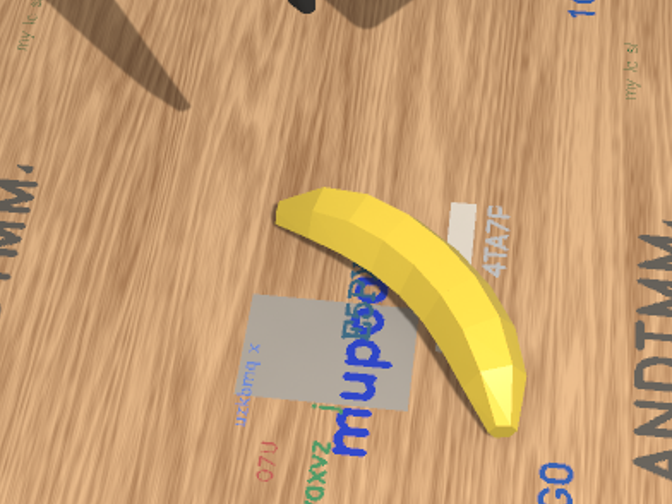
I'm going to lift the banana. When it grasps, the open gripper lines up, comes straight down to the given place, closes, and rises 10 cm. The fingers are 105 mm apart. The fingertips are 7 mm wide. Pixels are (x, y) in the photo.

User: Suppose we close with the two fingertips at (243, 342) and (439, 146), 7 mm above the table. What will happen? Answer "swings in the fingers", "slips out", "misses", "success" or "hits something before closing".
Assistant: success
